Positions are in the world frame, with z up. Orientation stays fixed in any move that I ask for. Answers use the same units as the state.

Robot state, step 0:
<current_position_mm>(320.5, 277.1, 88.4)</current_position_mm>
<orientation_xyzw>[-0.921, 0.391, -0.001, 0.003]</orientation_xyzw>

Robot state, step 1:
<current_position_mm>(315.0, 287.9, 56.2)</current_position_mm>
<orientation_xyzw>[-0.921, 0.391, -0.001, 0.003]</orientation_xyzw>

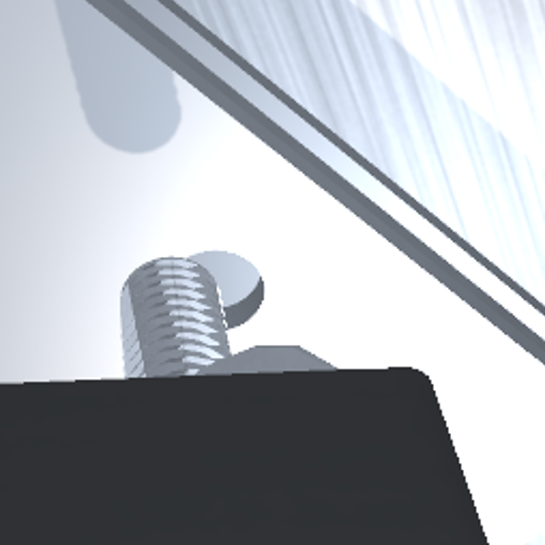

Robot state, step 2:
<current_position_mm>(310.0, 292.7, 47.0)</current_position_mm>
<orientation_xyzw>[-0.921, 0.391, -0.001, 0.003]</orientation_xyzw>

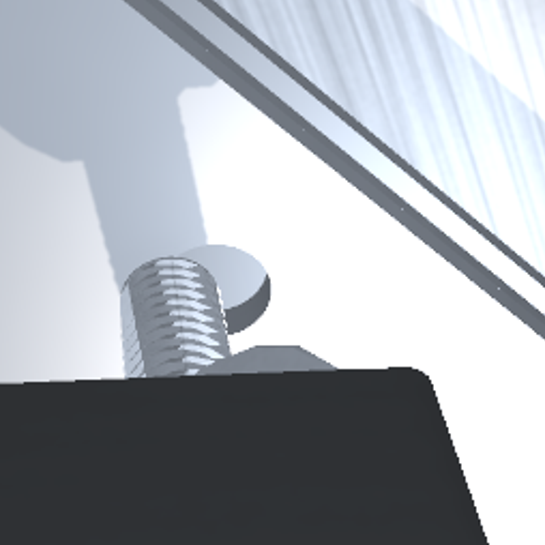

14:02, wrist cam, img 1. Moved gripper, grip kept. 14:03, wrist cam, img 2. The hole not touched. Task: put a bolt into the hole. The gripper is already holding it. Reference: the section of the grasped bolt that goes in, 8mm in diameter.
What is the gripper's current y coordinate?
292.7

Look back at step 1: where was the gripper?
(315.0, 287.9, 56.2)
